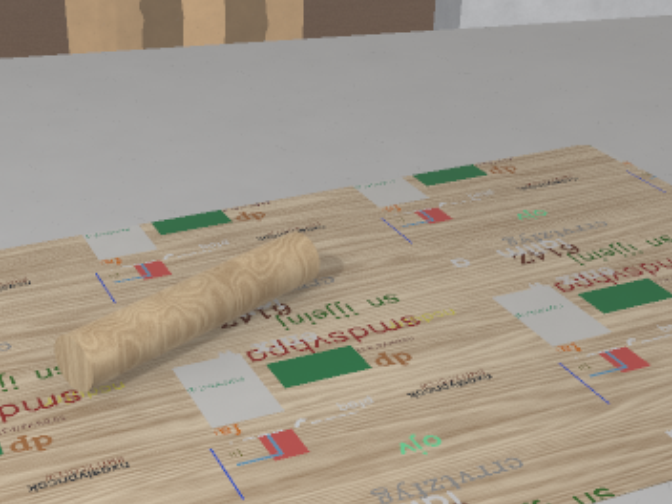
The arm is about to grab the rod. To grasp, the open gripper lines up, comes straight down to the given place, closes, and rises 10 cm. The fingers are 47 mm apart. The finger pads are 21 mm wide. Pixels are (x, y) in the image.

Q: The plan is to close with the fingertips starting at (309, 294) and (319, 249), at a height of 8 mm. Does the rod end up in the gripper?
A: No
